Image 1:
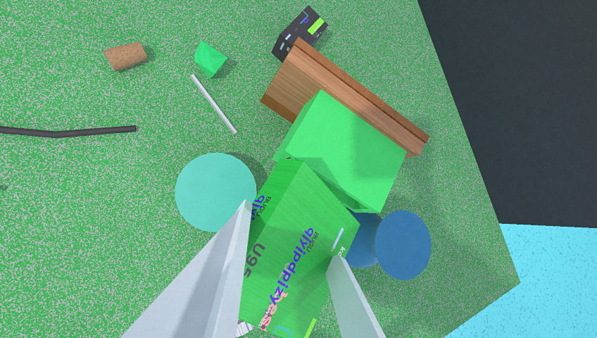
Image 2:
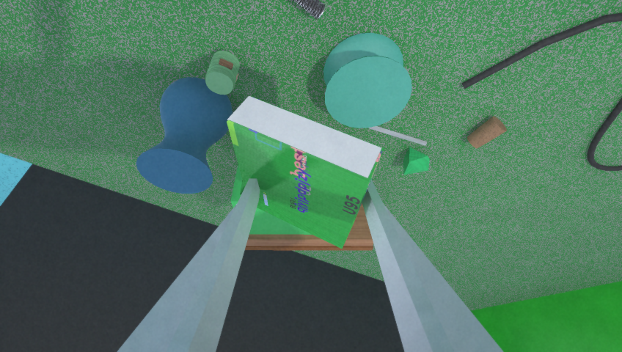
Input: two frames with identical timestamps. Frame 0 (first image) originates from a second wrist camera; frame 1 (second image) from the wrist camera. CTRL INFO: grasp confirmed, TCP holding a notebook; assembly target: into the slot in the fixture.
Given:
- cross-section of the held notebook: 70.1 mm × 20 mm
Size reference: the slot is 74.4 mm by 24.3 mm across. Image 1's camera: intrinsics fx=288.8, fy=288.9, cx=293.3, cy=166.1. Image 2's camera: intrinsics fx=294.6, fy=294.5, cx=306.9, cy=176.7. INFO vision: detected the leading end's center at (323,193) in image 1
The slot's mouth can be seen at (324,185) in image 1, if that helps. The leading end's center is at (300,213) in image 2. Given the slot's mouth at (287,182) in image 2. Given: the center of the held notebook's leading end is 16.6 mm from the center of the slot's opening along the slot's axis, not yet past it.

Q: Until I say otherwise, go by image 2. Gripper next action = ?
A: Swing the notebook's back end 2 deg left and 5 deg farther from the camera, pivoting on its leading end. Turn it 26 deg counterclockwise, as seen from its back end. Move the notebook 8 mm left and 40 mm farther from the camera. Then push it straight in.
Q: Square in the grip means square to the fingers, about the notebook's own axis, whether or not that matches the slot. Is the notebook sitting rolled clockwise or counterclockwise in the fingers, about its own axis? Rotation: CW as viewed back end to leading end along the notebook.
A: clockwise
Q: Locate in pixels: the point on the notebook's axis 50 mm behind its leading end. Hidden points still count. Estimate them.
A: (302,173)
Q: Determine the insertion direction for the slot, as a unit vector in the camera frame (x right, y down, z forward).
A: [0.01, 0.61, 0.79]
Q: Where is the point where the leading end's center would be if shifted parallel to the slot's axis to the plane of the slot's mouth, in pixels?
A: (301,225)
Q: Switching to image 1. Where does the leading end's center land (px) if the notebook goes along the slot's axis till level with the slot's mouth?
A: (334,171)
